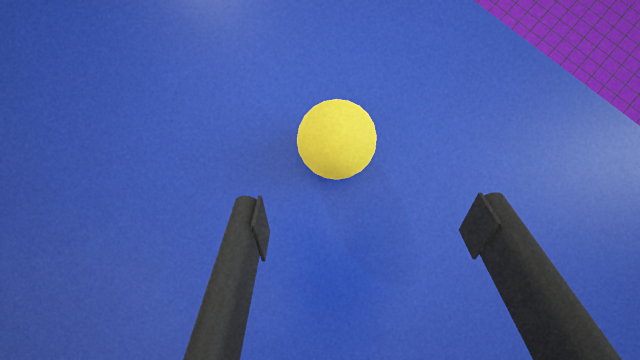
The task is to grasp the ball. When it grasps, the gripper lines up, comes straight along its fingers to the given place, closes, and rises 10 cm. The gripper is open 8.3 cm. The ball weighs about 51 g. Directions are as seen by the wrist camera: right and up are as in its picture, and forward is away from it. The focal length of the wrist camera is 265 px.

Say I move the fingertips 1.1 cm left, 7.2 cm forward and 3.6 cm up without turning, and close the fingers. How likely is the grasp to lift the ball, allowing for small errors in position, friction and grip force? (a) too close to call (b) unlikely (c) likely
c

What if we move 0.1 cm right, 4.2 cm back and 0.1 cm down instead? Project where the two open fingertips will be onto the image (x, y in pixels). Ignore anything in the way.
[237, 238] and [561, 234]

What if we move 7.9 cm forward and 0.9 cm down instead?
[288, 211] and [405, 210]

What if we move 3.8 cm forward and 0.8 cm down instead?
[280, 219] and [429, 217]

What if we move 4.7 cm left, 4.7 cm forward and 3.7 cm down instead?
[204, 266] and [343, 265]

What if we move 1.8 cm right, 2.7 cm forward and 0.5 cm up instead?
[312, 197] and [473, 195]

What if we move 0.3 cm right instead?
[274, 214] and [474, 212]

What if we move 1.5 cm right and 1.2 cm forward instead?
[303, 210] and [484, 208]
